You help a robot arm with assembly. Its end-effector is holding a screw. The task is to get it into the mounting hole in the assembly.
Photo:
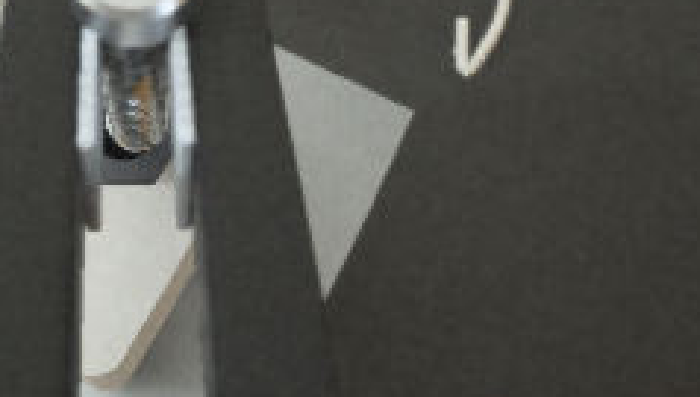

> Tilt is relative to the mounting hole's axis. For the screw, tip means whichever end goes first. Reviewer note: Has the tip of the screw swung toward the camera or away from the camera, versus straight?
The tip has swung 2° away from the camera.

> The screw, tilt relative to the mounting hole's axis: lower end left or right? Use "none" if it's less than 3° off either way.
none

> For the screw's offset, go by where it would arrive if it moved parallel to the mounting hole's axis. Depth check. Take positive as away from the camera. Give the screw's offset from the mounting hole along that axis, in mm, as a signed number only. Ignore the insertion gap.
-3

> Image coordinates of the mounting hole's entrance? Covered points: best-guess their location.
[123, 131]

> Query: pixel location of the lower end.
[136, 124]

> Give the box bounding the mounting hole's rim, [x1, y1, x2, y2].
[92, 103, 154, 160]

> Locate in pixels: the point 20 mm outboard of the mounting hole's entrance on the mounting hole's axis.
[117, 76]

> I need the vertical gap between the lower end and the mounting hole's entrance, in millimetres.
10 mm

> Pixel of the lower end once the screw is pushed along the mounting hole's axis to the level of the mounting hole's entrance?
[138, 148]

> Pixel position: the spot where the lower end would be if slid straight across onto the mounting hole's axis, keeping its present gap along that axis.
[120, 106]
